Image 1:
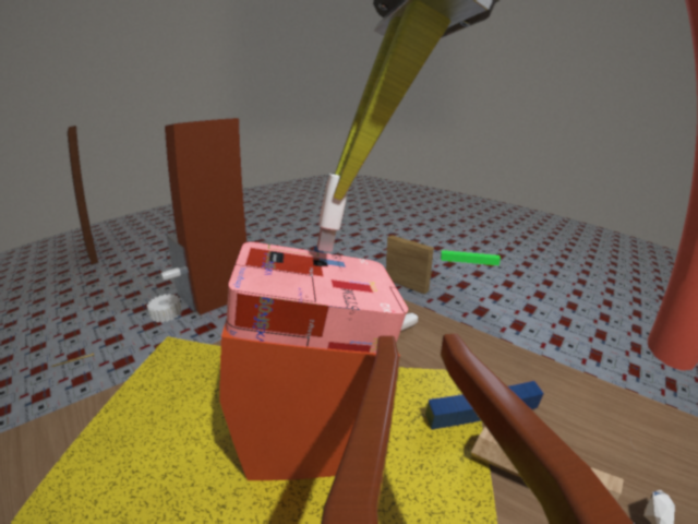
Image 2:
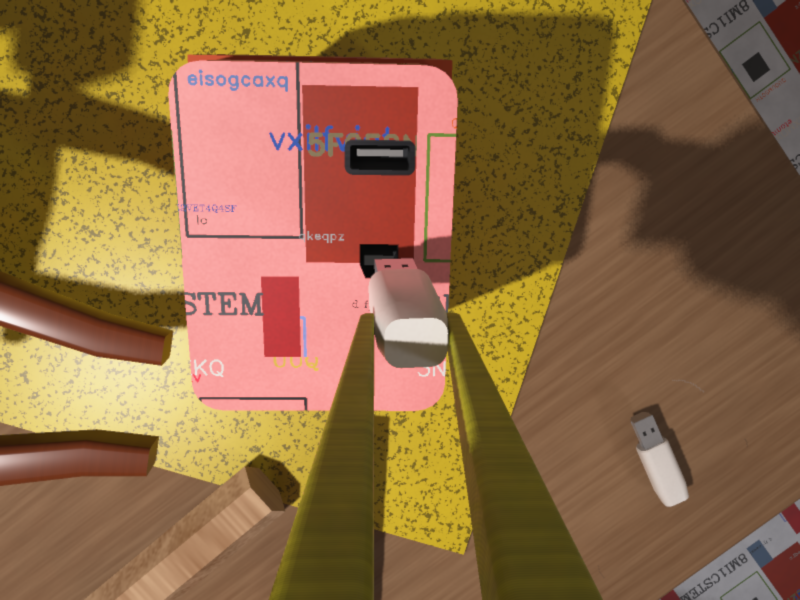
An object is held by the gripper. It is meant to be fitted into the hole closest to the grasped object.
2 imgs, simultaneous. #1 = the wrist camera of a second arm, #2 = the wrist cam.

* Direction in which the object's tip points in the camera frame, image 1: [-0.21, 0.93, 0.29]
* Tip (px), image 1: [324, 249]
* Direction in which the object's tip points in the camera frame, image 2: [-0.10, -0.32, 0.94]
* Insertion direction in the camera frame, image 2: [-0.03, -0.33, 0.94]
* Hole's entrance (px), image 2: [378, 261]
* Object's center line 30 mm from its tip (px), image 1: [336, 191]
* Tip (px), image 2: [393, 275]
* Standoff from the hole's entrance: 6.9 mm
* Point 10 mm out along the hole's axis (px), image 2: [379, 274]
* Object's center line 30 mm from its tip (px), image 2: [410, 326]
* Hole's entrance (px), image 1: [320, 263]
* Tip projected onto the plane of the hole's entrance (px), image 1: [321, 261]

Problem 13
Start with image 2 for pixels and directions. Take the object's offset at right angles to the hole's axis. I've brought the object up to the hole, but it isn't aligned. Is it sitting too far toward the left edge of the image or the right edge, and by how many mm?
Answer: The right edge, 3.0 mm

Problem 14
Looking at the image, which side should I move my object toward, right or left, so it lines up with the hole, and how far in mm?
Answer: Left, 3.0 mm

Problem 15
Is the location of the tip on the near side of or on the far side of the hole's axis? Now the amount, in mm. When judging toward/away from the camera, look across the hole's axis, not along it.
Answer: Far side, 1.2 mm

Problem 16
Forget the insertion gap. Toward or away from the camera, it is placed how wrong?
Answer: Too far away from the camera

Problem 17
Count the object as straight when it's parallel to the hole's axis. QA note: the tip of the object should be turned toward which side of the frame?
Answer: Right

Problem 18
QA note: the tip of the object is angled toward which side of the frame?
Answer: Left
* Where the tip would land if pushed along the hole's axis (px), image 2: [392, 266]

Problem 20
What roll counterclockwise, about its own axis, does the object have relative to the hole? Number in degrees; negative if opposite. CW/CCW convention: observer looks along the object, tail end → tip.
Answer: 1
